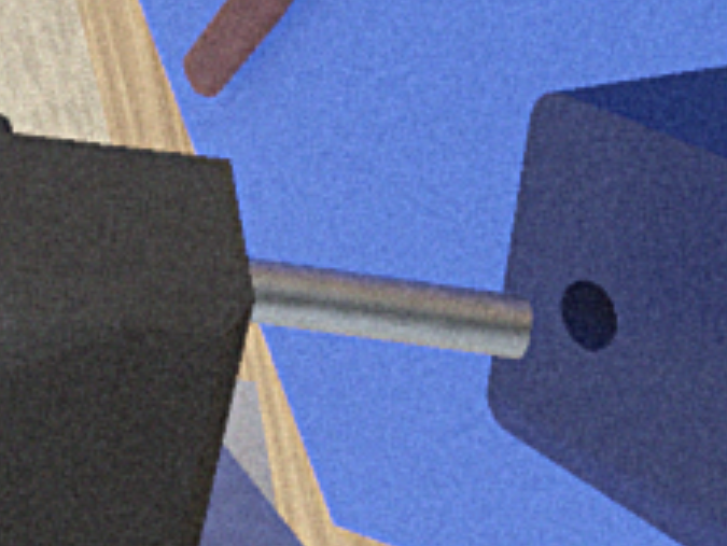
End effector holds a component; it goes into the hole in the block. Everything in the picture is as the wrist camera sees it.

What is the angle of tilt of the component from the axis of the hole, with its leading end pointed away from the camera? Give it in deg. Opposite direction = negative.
-22
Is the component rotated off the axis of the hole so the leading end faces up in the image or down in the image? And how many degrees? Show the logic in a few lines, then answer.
Leading end at (520, 326)
10 mm back along its center line: (379, 307)
If it were straight, that would be at (410, 353)
The difference has a component of 53.4 px up in the image
At about 14.88 px/mm, that's 53.4 / 14.88 = 3.6 mm
Its rear end leans asin(3.6 / 10) = 21° that way, so its leading end points down in the image
Answer: 21° down
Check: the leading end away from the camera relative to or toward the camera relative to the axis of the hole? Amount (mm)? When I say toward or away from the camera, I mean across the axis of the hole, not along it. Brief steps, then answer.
Leading end at (520, 326), hole at (588, 315)
Gap along the axis ≈ 7.7 mm
Pushed straight in, it lands at (597, 307)
Its miss has a component of 11.1 px toward the camera
Scale that way ≈ 10.22 px/mm
Offset = 11.1 / 10.22 = 1.1 mm
Answer: 1.1 mm toward
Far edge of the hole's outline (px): (562, 321)
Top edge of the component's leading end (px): (522, 295)
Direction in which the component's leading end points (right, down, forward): [0.99, 0.14, 0.06]
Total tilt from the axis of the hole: 30°
